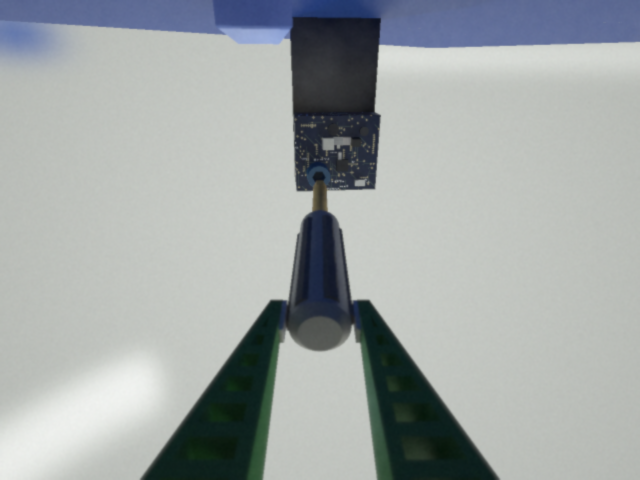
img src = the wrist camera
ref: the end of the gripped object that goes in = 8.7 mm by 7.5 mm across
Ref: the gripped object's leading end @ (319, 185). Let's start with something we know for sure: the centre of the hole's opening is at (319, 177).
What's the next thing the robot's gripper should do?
Swing the gripped object's back end 5 degrees right, pivoting on its leading end. Shift the gripped object 1.0 mm right and 2.4 mm to the near side. Then guide it straight in.

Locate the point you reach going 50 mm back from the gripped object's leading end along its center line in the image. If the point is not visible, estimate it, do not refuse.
(319, 214)

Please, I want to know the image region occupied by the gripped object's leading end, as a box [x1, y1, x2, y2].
[314, 181, 325, 190]

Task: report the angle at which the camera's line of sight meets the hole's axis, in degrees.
17 degrees

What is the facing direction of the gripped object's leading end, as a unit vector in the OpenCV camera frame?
[0.00, -0.44, 0.90]

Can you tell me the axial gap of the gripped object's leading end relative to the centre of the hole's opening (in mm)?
10.7 mm

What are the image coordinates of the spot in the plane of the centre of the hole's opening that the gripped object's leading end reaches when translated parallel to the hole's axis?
(318, 181)

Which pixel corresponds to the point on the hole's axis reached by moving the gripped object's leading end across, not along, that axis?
(320, 182)
